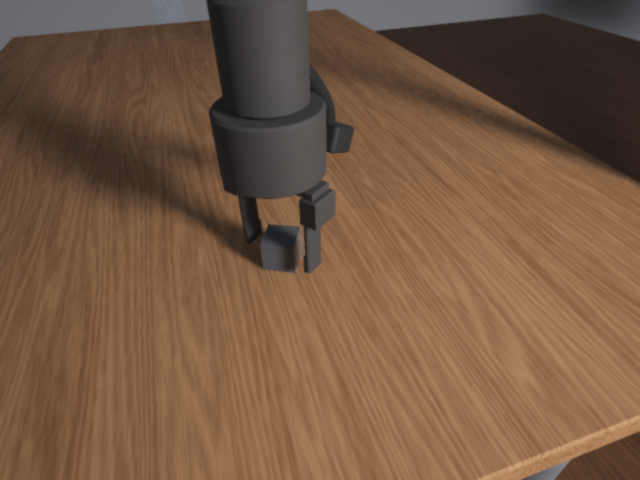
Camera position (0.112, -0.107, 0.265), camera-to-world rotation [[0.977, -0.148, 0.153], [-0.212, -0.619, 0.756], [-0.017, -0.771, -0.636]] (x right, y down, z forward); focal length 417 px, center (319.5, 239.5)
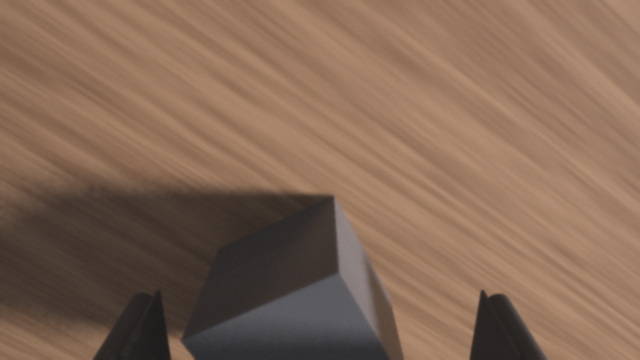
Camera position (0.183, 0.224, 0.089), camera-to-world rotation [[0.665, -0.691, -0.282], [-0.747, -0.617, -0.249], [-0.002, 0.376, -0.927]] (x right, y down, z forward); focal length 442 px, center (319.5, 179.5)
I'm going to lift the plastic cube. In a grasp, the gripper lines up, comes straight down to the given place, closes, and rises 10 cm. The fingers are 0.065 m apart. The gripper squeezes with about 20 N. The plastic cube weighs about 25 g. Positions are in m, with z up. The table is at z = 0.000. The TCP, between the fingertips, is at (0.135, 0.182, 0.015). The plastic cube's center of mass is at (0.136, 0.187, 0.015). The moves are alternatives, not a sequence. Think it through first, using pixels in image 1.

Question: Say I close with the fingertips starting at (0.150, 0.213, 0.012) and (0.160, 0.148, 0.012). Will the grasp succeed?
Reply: Open fingertips: (293, 231) and (316, 274)
Their height above the table: 0.012 m
Way in: clear.
The fingers overlap it by 0.018 m from their tips.
They meet a corner or a slope.
That's too steep for friction to hold.
Answer: No

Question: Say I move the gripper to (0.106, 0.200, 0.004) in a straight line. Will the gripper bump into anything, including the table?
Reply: Path of the gripper's tip: (282, 252) to (249, 252)
Height above the table: 0.015 m to 0.004 m
After 0.018 m, a finger hits the plastic cube at (293, 249).
Answer: Yes

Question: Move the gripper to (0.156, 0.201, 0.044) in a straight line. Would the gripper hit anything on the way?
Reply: Path of the gripper's tip: (282, 252) to (299, 210)
Height above the table: 0.015 m to 0.044 m
Nothing is in the way.
Answer: No

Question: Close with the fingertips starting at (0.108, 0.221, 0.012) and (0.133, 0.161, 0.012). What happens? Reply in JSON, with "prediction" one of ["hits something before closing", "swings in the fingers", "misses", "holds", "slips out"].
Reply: Open fingertips: (248, 232) and (282, 270)
Their height above the table: 0.012 m
Way in: clear.
The fingers overlap it by 0.018 m from their tips.
They meet a corner or a slope.
That's too steep for friction to hold.
Answer: {"prediction": "slips out"}

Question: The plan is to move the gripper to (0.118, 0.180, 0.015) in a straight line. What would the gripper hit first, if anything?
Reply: Path of the gripper's tip: (282, 252) to (263, 256)
Height above the table: 0.015 m to 0.015 m
Nothing is in the way.
Answer: Nothing

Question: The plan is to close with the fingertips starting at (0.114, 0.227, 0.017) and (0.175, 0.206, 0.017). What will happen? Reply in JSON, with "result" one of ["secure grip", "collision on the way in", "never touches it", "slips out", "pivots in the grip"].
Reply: Open fingertips: (253, 223) and (319, 227)
Their height above the table: 0.017 m
Way in: clear.
Between the pads: nothing. They close 0.006 m to the side of it.
Answer: {"result": "never touches it"}
